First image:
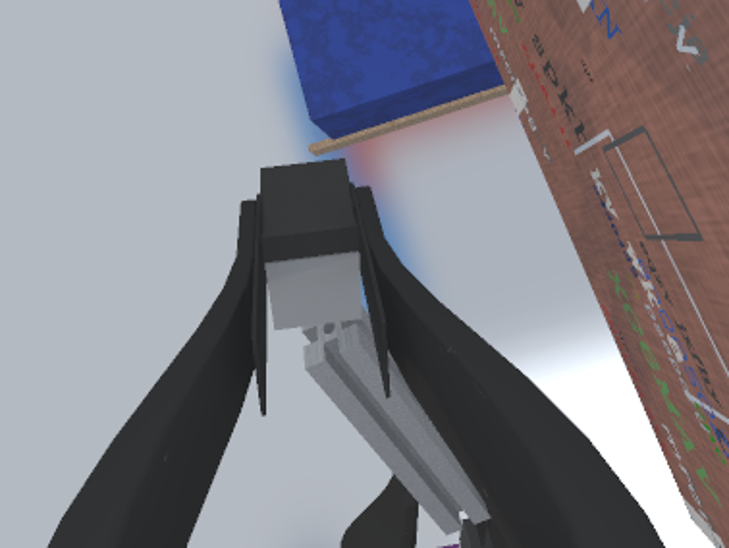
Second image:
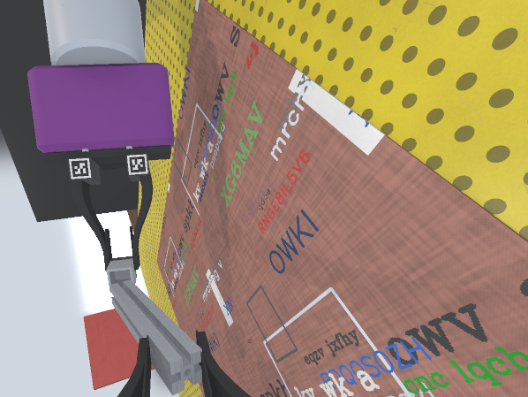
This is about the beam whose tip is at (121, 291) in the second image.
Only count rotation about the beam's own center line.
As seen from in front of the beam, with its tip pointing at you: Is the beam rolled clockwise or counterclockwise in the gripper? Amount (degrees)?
0 degrees

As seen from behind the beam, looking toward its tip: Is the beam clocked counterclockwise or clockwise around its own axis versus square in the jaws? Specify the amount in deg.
0 degrees
